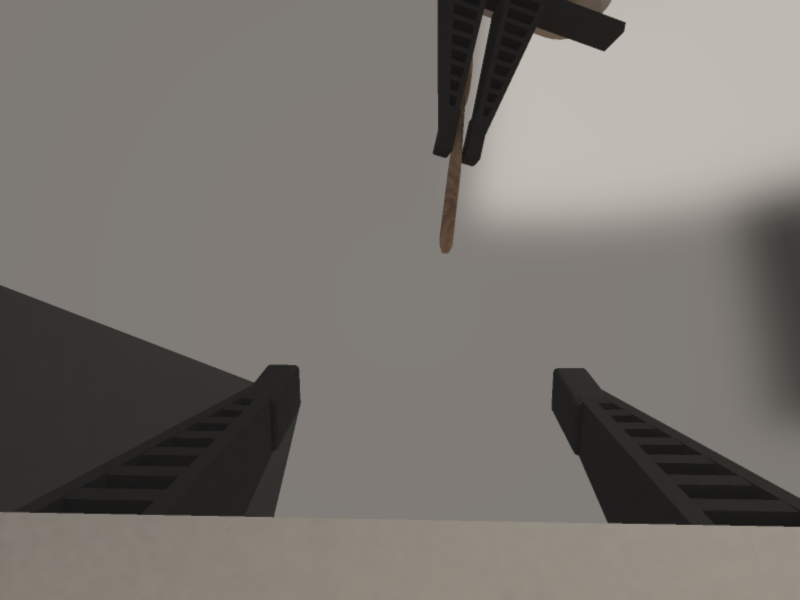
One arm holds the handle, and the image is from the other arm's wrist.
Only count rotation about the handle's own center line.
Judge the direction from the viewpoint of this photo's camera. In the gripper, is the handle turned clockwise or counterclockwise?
counterclockwise
